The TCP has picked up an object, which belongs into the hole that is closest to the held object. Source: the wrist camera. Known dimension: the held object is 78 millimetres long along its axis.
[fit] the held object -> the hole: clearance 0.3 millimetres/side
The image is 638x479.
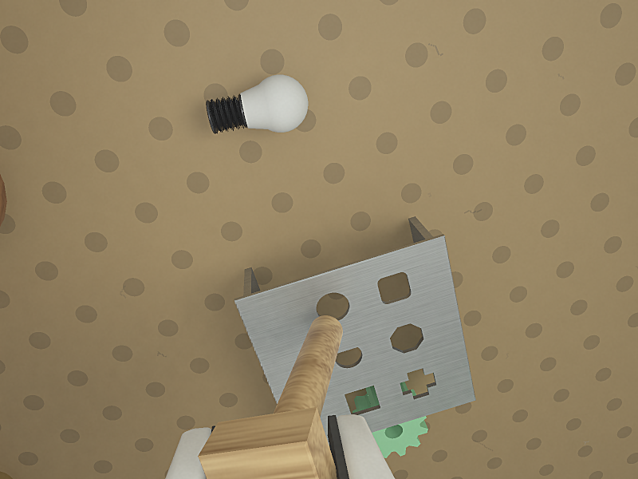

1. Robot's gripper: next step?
Tilt the object's rear end 14° right and 11° away from the camera, pivoting on its leading end. Move the object 4.3 mm right and 4.0 mm toward the camera. Then guide it straight in.
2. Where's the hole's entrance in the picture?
x=332, y=307
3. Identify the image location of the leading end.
x=326, y=330
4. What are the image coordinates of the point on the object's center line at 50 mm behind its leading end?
x=296, y=416
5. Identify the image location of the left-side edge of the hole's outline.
x=316, y=311
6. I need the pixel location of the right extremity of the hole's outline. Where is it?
x=349, y=303
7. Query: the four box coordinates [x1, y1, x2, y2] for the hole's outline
[316, 292, 349, 321]
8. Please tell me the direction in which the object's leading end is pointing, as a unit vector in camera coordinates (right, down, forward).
[0.17, -0.26, 0.95]
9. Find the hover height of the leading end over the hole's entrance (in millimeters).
7.4 mm
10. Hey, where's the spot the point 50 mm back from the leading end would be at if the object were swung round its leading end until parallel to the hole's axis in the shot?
x=352, y=438
